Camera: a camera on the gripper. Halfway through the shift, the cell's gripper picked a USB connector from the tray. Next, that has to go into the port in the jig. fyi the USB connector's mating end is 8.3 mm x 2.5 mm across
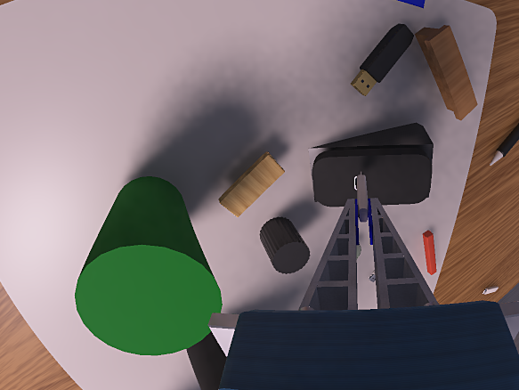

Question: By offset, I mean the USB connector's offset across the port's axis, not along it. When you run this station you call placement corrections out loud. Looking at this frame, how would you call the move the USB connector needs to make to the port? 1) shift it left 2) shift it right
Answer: 1
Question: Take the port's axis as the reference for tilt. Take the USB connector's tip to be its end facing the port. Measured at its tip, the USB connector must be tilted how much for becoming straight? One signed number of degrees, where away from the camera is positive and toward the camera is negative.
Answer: -5.4°
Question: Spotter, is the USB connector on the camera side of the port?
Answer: Yes
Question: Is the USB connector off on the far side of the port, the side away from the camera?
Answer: No
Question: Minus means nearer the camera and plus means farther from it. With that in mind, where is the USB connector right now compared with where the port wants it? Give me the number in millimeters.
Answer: -9.1 mm
